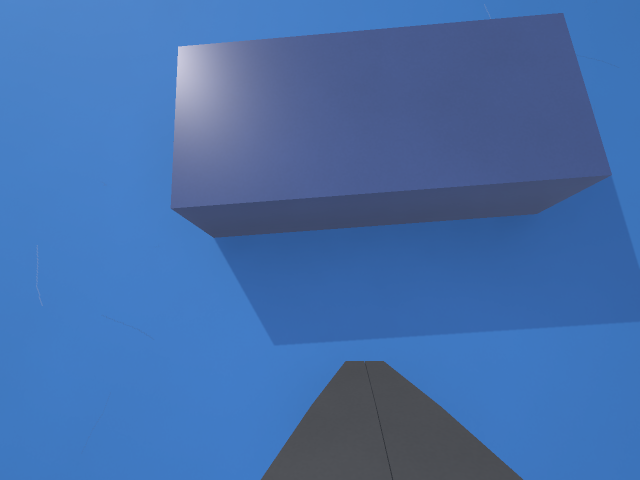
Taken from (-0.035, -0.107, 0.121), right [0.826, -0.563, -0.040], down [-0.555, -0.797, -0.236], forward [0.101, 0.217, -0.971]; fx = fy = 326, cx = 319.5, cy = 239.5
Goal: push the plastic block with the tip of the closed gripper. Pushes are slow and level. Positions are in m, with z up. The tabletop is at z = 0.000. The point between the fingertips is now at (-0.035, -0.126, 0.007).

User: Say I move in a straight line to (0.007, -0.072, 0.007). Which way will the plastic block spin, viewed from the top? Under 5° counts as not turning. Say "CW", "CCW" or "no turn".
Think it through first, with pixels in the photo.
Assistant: The push goes from (364, 366) to (371, 175).
In the photo, it goes mostly up.
The center of mass is at (370, 136). Projected to the push's height, it's at (367, 150).
The push's line passes through the center of mass.
Pushing up, through the center of mass, slides it with almost no turn.
Answer: no turn
